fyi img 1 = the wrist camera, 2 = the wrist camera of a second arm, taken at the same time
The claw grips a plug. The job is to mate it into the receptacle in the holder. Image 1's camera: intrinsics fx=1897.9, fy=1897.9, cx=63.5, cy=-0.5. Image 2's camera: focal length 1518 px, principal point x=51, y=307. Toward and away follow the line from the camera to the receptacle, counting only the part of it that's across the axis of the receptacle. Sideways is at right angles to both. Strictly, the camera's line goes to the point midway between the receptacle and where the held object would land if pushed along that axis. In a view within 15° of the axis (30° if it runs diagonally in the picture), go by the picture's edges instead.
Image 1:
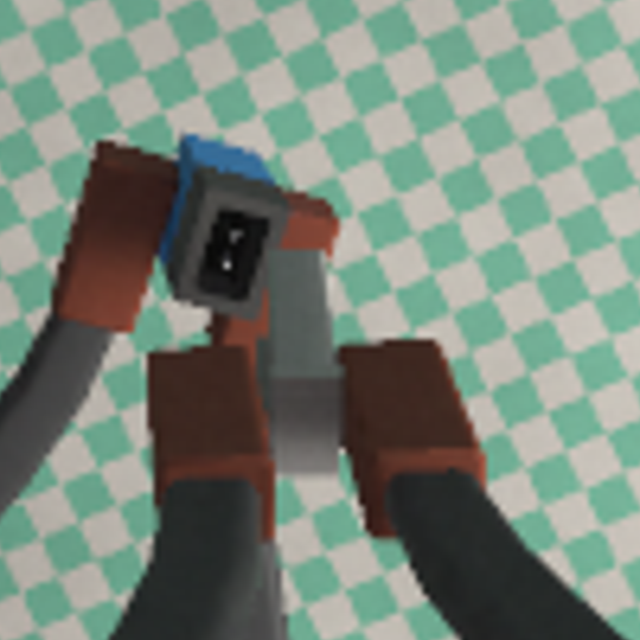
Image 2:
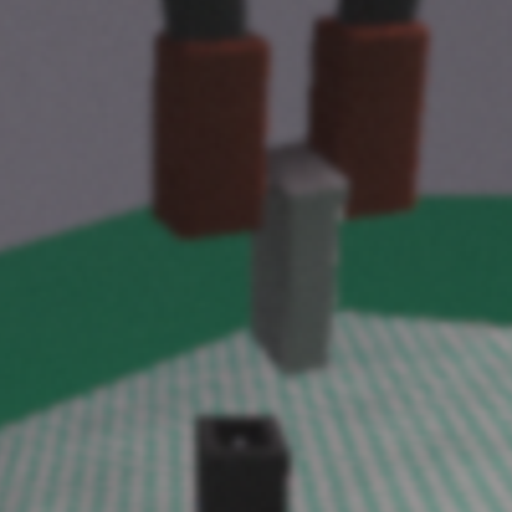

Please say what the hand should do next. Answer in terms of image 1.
Swing the plug's back end 13 degrees to the right and 12 degrees toward the viewer, pivoting on its tip. Twist it 18 degrees clockwise, as seen from its back end. Shift the plug 4.3 mm to the left and 2.7 mm toward the viewer. Then push it straight in.
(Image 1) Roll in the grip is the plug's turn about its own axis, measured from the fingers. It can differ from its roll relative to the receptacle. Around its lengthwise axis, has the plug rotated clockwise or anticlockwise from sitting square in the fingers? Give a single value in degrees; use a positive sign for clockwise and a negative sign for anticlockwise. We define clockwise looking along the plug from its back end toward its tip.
0
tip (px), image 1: x=296, y=286
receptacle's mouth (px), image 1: x=232, y=255
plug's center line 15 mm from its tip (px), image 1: x=302, y=381
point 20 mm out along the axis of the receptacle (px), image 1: x=261, y=320
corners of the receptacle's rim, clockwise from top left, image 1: x=218, y=205, x=272, y=219, x=246, y=304, x=192, y=290
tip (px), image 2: x=289, y=352
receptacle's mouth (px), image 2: x=241, y=432
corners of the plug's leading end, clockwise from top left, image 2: x=247, y=336, x=294, y=325, x=332, y=368, x=284, y=379
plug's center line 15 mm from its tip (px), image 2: x=294, y=227
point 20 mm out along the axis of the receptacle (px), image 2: x=245, y=249
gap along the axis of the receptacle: 8.7 mm
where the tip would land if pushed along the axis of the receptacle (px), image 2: x=287, y=429
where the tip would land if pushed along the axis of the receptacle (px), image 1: x=281, y=259
